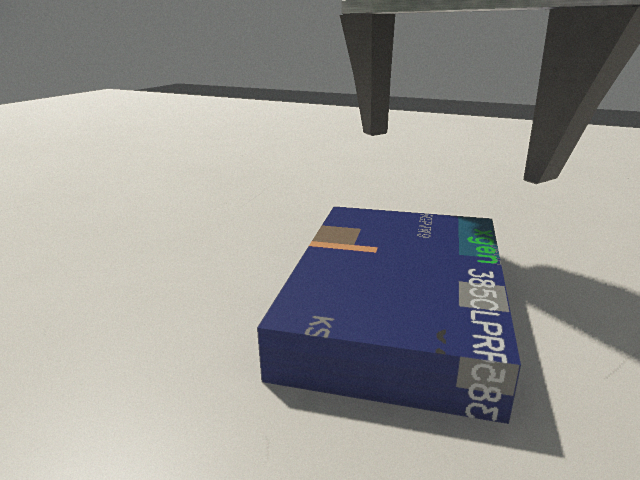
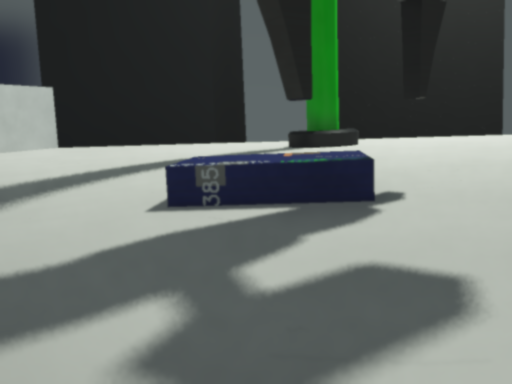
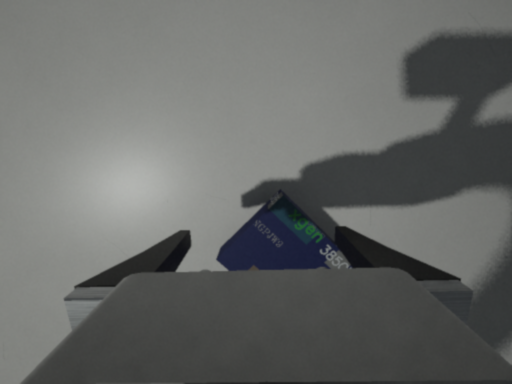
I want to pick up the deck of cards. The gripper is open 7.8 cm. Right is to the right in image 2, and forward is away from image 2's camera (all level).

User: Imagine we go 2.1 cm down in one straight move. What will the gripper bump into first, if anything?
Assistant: Nothing
